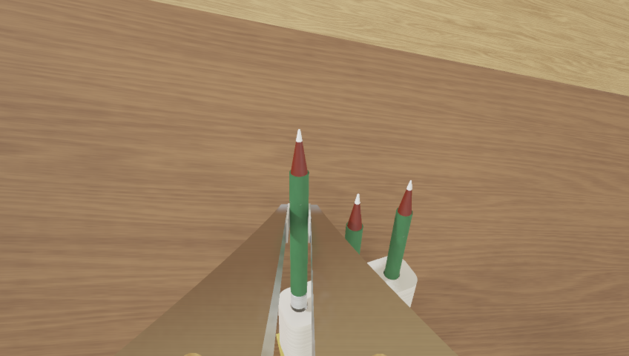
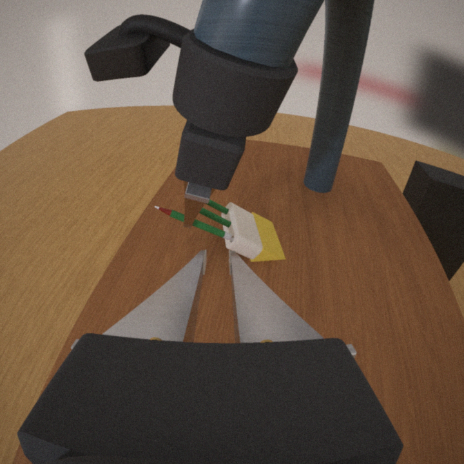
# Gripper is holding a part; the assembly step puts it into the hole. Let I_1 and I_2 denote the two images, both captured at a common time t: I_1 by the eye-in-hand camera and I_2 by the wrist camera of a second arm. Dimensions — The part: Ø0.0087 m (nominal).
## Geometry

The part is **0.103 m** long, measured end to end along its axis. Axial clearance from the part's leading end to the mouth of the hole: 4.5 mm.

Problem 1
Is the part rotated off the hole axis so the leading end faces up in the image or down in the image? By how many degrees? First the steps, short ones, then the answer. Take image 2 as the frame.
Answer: Leading end at (230, 237)
50 mm back along its center line: (195, 222)
If it were straight, that would be at (196, 221)
The difference has a component of 2.3 px down in the image
At about 0.84 px/mm, that's 2.3 / 0.84 = 2.7 mm
Its back end leans asin(2.7 / 50) = 3° that way, so its leading end points up in the image
Answer: Up, 3 degrees
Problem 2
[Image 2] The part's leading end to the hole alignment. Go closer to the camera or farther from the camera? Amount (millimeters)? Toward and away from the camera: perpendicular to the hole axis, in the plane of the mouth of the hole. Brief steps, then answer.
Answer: Image 2: leading end at (230, 237), hole at (231, 239)
Image 1: leading end at (298, 304), hole at (299, 304)
Let g be the gap along the axis, d the offset away from image 2's camera, and s the offset downward in image 2
s ≈ -1.4 mm
In image 2 it looks 2.8 mm out along the axis: 0.88 g + 0.48 d = 2.8
In image 1 it looks -0.3 mm across the axis (right is positive): 0.57 d - 0.82 s = -0.3
Solving: g = 4.6 mm, d = -2.5 mm
Answer: Farther, 2.5 mm
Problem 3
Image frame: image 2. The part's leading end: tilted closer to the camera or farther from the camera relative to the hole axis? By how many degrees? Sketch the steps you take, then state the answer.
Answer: If it were straight, the part would be seen about 62° from end-on
It's seen about 66° from end-on
Its back end leans 66 - 62 = 4° farther from the camera, so its leading end points closer to the camera
Answer: Closer, 4 degrees
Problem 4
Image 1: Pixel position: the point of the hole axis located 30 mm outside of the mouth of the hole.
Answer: (299, 268)
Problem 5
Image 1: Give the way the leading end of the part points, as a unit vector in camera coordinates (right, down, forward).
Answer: [-0.02, 0.86, 0.52]
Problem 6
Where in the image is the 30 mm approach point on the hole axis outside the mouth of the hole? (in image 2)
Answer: (212, 229)
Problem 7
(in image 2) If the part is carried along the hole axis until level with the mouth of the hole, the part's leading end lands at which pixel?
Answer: (233, 238)
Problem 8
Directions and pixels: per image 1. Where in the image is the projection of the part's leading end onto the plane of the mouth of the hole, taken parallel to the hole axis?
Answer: (298, 309)
